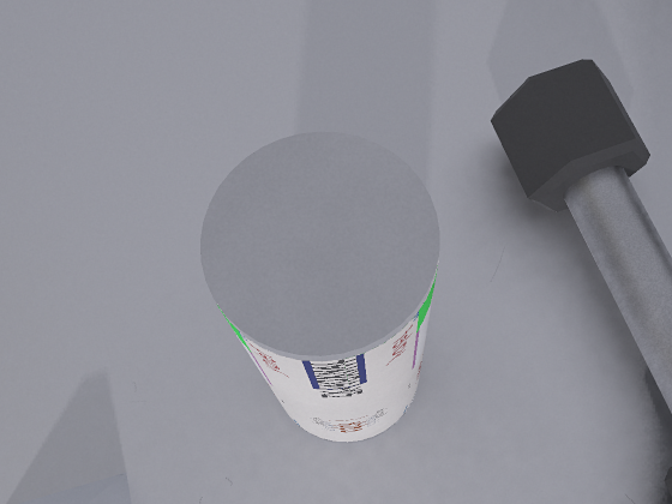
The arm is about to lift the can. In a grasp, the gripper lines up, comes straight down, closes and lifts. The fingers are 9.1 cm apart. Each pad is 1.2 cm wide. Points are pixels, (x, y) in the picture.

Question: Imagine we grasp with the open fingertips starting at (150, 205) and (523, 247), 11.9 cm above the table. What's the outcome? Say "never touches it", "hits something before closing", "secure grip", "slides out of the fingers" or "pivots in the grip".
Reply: secure grip
